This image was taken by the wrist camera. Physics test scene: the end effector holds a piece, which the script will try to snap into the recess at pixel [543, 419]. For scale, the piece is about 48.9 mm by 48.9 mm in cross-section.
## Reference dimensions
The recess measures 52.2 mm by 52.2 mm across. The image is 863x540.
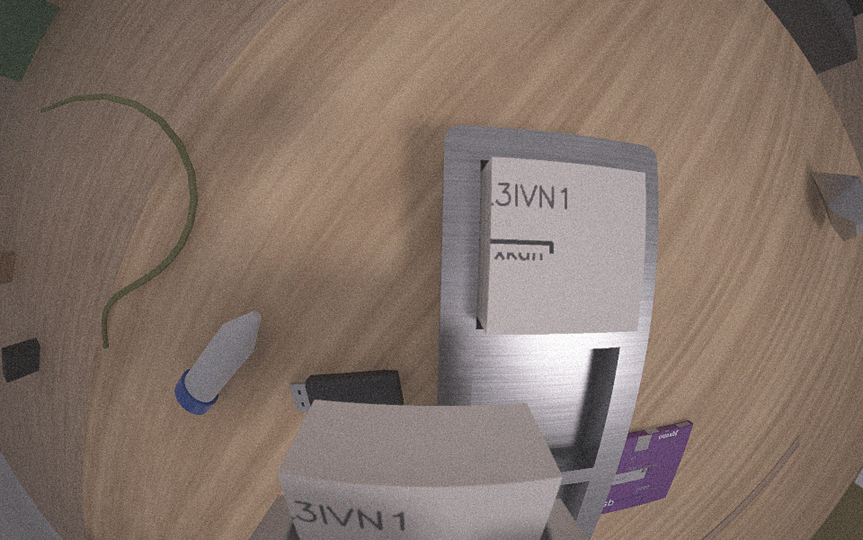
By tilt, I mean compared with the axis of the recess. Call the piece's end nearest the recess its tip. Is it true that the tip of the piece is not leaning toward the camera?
No
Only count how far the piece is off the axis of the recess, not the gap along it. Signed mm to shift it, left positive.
-39.8 mm
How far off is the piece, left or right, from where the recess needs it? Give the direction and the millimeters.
39.8 mm left
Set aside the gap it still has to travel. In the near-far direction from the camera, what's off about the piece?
It's too near the camera.
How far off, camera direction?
11.5 mm too close to the camera.
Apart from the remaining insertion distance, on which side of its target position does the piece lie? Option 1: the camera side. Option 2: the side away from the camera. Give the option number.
1
